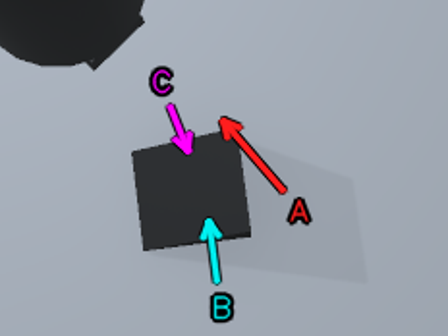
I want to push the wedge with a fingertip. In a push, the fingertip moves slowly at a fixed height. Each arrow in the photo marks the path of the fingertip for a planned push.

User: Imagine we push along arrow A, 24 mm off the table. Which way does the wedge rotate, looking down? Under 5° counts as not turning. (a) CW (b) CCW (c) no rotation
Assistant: b
